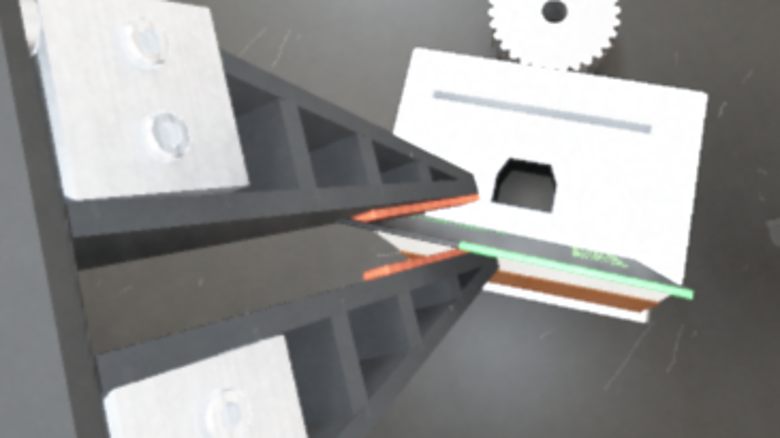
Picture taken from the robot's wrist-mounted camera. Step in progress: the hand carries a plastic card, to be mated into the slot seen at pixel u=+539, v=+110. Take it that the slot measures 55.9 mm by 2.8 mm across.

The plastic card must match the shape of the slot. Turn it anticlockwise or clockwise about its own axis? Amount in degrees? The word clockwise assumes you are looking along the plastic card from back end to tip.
1 degree anticlockwise
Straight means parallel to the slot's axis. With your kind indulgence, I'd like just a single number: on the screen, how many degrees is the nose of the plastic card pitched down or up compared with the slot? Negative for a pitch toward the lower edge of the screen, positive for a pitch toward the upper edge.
+10°
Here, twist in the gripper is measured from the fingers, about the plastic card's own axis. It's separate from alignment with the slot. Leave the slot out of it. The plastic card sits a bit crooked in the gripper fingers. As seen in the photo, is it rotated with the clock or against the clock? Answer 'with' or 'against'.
with
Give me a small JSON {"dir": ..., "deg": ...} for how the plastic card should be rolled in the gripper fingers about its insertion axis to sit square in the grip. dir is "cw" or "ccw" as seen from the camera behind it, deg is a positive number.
{"dir": "ccw", "deg": 27}
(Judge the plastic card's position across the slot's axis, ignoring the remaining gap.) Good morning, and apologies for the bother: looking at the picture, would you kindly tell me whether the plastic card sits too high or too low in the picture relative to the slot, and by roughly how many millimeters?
Too low, by 31 mm
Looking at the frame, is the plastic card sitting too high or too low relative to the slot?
Too low
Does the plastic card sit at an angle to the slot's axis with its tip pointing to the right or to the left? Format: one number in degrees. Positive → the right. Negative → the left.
2
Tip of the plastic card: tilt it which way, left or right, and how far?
2° to the left
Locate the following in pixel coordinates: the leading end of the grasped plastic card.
(520,236)
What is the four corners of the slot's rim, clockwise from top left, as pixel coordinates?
(432,87), (654,123), (652,134), (430,98)
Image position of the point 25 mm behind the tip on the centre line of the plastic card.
(512,238)
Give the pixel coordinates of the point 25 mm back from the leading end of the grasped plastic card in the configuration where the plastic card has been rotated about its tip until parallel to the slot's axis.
(516,216)
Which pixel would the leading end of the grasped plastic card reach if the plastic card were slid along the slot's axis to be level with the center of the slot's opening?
(520,236)
